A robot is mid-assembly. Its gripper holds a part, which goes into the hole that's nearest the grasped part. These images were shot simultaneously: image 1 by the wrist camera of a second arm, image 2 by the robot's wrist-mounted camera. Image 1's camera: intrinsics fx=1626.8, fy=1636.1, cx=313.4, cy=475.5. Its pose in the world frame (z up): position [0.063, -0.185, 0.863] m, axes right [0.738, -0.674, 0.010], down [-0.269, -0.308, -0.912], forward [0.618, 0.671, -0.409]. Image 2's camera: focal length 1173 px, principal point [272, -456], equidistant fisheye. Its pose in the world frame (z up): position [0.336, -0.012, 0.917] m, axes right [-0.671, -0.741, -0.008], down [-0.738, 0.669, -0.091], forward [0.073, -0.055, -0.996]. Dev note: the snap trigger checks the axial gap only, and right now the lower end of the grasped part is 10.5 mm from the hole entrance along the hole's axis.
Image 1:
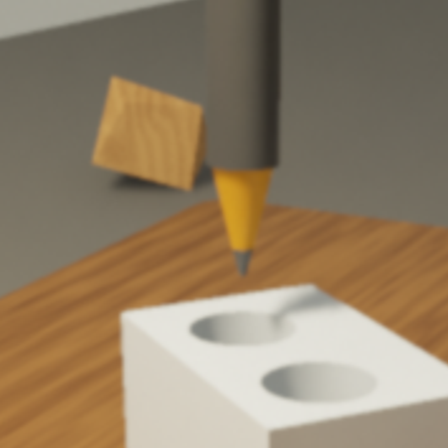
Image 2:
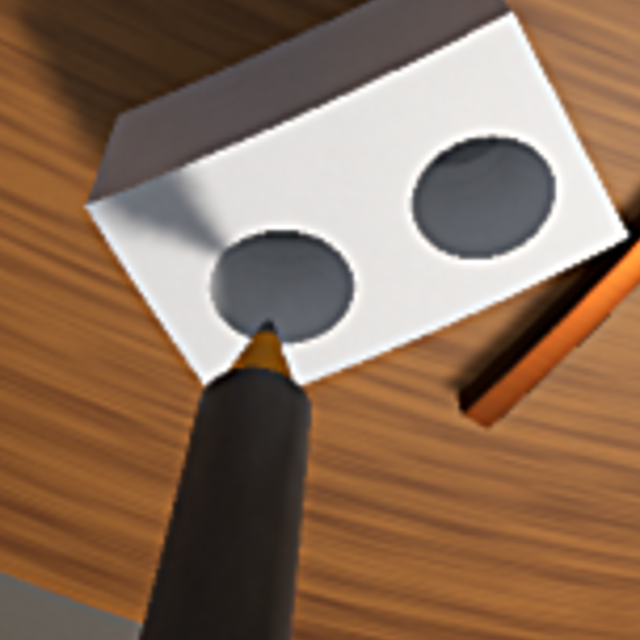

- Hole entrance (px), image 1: [242, 328]
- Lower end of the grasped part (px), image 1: [242, 274]
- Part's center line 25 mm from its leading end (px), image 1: [243, 148]
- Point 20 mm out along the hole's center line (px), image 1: [241, 231]
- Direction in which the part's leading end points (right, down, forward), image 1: [-0.02, 0.94, 0.35]
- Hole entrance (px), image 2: [281, 289]
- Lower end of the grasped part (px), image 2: [268, 324]
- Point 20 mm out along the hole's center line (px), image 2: [281, 359]
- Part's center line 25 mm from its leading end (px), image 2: [252, 422]
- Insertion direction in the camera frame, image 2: [0.01, 0.09, 1.00]
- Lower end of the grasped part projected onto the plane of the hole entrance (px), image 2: [269, 288]
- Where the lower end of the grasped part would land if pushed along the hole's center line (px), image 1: [243, 325]

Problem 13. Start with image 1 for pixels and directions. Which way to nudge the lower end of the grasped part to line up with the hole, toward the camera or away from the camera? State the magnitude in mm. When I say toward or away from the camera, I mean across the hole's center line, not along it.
1.9 mm toward

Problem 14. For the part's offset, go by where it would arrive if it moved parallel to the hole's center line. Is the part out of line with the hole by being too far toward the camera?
No

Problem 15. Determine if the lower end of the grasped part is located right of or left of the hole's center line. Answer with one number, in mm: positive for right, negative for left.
0.2

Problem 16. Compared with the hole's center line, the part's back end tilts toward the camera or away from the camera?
Away

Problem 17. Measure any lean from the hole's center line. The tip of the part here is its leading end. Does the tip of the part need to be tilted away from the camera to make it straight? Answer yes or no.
yes

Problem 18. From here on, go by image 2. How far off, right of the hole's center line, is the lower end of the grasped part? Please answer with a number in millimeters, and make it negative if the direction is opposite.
-1.9
